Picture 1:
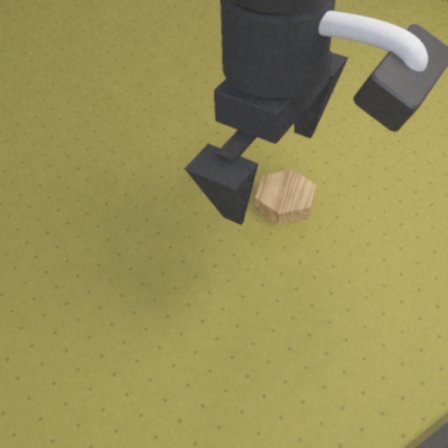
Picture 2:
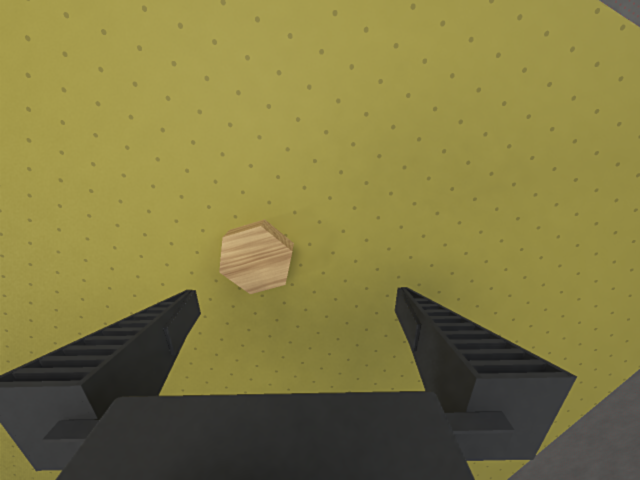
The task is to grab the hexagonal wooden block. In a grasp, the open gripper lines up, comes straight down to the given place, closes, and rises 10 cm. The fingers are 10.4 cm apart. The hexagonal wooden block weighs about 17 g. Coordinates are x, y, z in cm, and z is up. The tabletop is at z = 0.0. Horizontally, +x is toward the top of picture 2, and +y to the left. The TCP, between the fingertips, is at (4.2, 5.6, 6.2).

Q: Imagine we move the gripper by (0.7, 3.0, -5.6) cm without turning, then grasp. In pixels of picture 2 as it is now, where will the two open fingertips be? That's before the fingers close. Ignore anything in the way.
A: (187, 246) and (333, 245)

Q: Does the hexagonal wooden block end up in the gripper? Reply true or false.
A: true

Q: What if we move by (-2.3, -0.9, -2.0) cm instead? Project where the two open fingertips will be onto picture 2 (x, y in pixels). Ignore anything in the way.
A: (232, 312) and (396, 310)

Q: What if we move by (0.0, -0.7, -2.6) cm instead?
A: (227, 276) and (395, 274)

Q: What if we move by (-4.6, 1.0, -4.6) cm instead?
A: (221, 315) and (358, 313)

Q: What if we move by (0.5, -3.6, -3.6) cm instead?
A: (276, 261) and (435, 259)

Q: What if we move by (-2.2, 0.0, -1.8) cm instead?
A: (217, 314) and (383, 311)

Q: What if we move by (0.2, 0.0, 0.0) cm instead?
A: (198, 297) and (396, 295)

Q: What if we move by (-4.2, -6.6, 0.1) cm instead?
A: (323, 360) and (499, 358)

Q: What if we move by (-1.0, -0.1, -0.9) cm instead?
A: (210, 306) and (390, 304)
